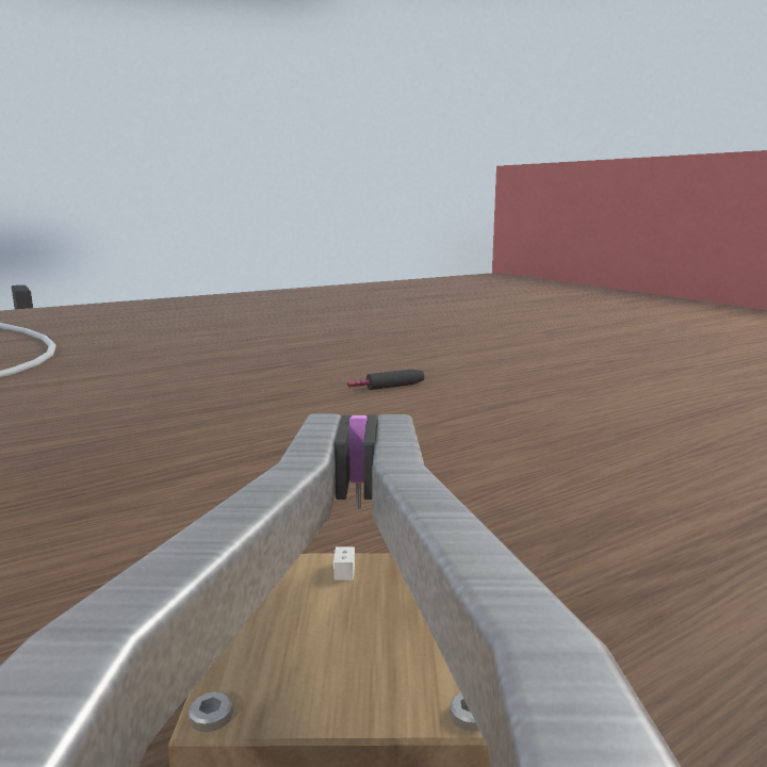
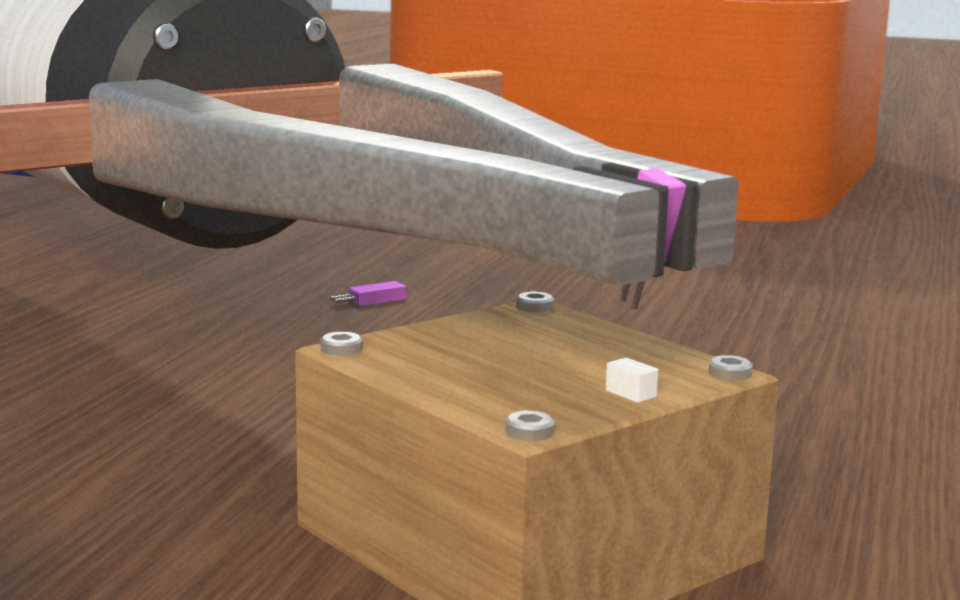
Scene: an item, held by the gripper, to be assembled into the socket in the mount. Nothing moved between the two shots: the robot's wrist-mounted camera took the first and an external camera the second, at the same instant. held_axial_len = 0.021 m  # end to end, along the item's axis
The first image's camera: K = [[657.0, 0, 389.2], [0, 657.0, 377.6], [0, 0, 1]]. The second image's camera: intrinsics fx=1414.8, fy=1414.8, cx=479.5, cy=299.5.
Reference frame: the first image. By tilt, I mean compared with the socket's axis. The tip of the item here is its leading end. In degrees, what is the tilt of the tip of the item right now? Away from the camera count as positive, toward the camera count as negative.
-15°
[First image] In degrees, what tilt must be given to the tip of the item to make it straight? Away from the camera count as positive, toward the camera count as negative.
+15°
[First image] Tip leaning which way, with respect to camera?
Toward the camera.
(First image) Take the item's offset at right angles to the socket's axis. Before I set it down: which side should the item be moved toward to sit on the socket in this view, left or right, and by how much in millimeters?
Left, 3.5 millimeters
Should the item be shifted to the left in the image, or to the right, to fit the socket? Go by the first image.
It should be shifted to the left.
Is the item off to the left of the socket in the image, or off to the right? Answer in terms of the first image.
It's off to the right.
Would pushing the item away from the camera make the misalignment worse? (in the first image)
Yes
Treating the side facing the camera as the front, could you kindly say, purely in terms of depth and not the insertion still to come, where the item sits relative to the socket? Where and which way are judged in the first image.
Behind it
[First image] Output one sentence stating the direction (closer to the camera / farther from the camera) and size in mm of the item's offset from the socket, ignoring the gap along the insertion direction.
The item is 1.5 mm farther from the camera.
